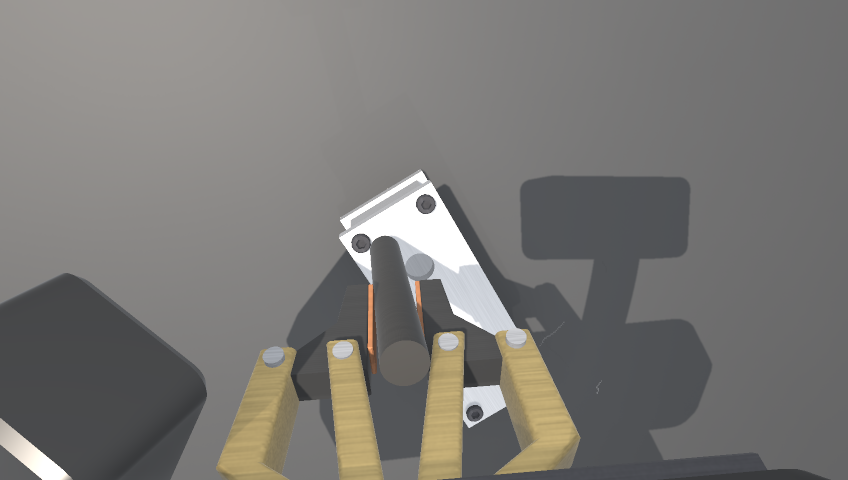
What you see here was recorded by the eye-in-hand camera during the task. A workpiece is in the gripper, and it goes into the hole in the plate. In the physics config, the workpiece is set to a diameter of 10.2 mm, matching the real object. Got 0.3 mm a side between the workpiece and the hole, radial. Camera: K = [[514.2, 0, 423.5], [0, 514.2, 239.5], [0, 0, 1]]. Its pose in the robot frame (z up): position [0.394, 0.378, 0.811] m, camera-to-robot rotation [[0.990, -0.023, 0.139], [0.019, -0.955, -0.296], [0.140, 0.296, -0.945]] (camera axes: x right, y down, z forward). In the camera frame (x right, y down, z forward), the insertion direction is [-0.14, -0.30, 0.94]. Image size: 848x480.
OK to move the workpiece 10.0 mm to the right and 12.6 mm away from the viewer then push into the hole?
Yes. It's already straight, so go ahead.
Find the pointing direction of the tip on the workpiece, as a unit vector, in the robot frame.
[0.02, -0.02, -1.00]
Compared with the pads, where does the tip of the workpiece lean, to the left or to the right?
left
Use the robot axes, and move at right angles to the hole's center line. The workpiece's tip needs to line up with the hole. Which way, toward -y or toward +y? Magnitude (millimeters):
-y, 9.2 mm
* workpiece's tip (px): (384, 250)
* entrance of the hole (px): (419, 267)
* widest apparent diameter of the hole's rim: 30 px
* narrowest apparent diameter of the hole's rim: 27 px
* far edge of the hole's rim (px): (423, 280)
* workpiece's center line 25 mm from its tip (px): (389, 274)
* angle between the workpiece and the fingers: 24°
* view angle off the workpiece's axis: 17°
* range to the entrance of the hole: 18.7 cm
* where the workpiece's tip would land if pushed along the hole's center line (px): (383, 244)
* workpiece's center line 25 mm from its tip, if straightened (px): (390, 276)
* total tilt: 2°
